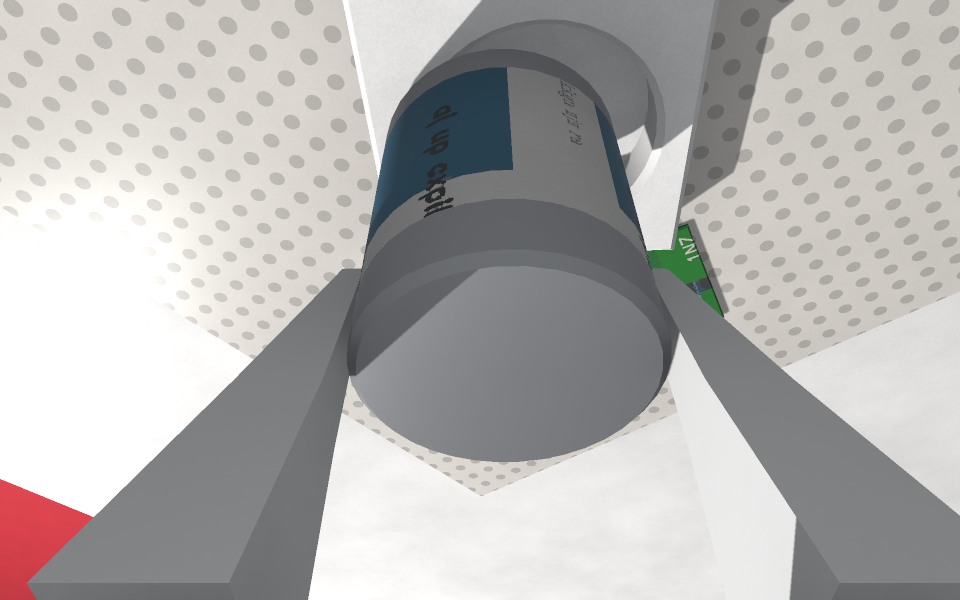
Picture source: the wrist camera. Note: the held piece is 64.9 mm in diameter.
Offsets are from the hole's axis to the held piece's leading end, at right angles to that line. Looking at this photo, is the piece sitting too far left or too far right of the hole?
It's sitting too far left.
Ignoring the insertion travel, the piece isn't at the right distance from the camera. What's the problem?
It's too far from the camera.
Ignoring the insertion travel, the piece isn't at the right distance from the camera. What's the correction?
Bring it closer to the camera.
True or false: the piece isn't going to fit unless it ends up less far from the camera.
True
